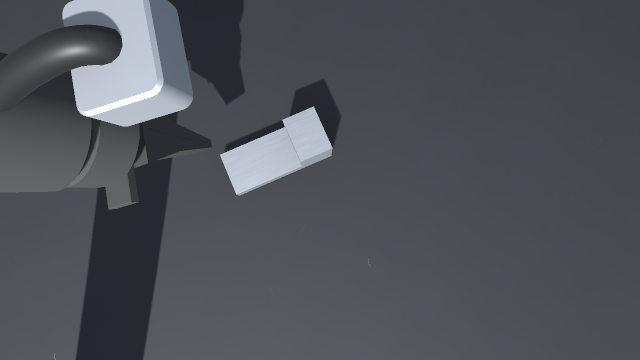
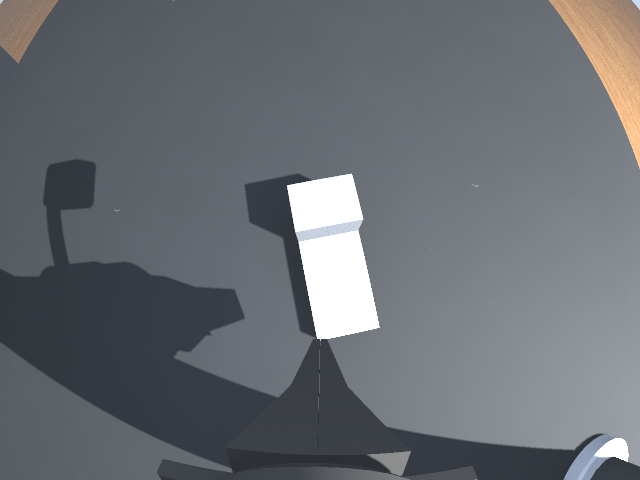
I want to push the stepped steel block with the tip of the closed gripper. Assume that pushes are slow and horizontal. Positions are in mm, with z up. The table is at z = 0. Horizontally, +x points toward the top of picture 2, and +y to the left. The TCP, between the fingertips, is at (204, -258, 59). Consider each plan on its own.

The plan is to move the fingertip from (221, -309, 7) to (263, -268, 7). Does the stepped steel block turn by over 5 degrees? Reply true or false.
true

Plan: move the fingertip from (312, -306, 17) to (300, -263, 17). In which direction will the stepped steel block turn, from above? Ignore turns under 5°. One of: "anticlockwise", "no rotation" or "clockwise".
anticlockwise

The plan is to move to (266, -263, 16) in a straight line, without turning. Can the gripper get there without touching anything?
No.

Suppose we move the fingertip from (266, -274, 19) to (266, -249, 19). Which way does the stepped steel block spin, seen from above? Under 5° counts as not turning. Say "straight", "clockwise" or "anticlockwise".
straight

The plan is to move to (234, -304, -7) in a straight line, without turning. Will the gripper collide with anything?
Yes
